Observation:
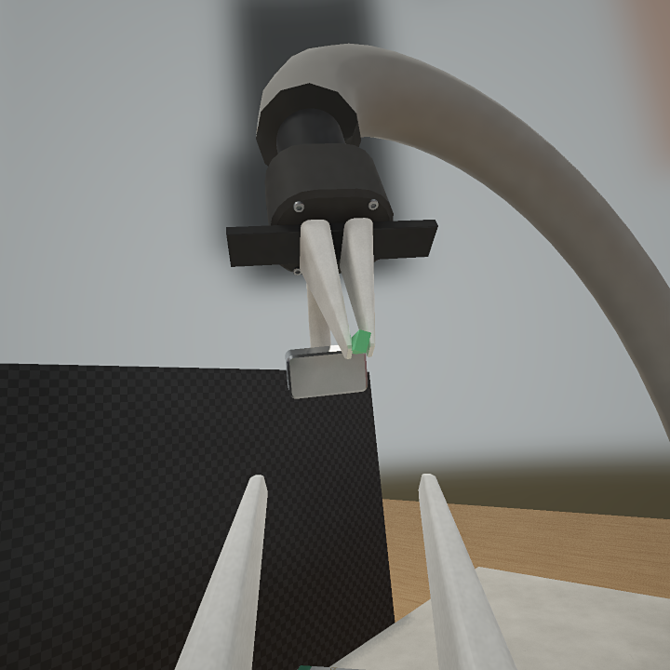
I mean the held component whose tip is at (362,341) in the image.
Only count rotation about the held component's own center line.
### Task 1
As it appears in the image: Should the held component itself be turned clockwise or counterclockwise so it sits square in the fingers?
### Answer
counterclockwise
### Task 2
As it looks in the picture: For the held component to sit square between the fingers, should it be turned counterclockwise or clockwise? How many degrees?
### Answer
counterclockwise, 20°
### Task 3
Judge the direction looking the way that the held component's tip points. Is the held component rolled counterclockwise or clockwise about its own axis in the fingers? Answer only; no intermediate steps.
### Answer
counterclockwise
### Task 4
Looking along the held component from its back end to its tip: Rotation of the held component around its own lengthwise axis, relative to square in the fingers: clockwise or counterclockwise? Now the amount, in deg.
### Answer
counterclockwise, 20°
